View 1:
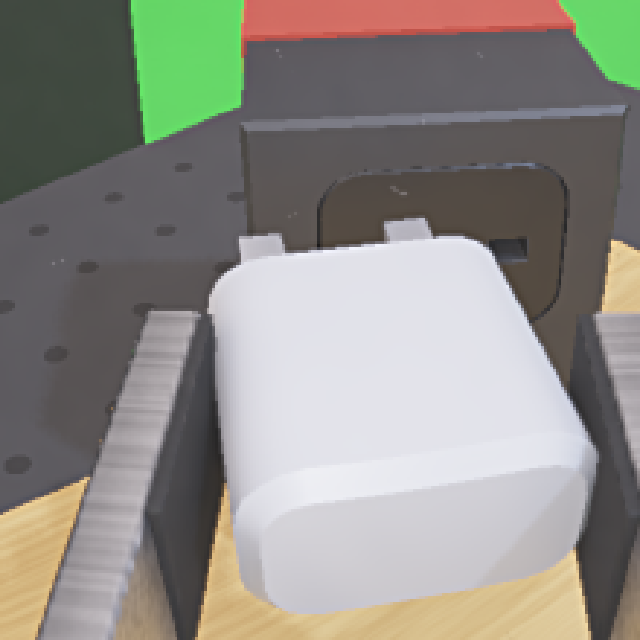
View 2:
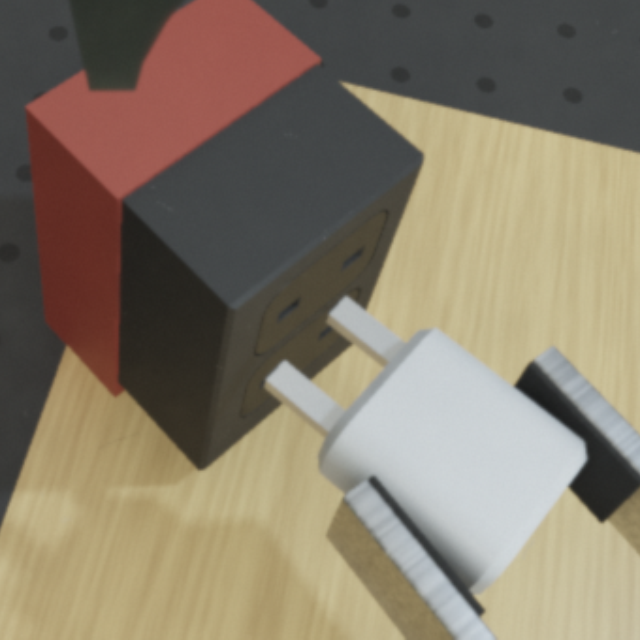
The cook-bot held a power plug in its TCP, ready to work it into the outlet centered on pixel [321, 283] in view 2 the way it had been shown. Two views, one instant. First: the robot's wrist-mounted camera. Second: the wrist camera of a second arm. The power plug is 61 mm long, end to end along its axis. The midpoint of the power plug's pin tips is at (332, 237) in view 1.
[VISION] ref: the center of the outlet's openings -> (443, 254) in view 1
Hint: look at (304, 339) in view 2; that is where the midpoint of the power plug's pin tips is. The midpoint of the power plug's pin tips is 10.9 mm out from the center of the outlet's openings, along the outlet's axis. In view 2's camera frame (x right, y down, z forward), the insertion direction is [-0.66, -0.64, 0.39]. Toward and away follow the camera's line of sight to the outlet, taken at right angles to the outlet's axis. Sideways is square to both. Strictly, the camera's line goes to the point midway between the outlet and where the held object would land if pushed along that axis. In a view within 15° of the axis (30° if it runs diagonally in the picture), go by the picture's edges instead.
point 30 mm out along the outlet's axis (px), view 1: (474, 367)
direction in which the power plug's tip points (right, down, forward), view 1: [-0.20, -0.41, 0.89]
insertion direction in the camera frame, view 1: [-0.09, -0.40, 0.91]
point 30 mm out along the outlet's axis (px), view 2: (413, 371)
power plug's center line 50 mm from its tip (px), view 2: (490, 490)
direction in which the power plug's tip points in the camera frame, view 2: [-0.74, -0.59, 0.33]
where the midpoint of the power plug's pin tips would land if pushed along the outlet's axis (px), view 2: (270, 306)
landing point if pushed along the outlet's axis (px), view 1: (328, 201)
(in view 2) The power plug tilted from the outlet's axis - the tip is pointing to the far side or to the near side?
near side
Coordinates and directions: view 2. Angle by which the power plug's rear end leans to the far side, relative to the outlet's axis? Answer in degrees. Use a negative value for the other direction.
3
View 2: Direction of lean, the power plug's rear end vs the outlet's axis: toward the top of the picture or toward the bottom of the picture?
up
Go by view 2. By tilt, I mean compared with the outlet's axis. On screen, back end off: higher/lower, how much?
Higher, 5°
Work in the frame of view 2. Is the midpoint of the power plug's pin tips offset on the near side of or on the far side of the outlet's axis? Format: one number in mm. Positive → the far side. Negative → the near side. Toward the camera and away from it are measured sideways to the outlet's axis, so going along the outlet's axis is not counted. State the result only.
-18.8
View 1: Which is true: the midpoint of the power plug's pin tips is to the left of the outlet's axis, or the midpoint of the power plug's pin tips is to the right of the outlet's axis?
left
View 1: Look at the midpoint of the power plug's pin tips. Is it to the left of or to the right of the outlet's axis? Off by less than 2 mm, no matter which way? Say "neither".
left
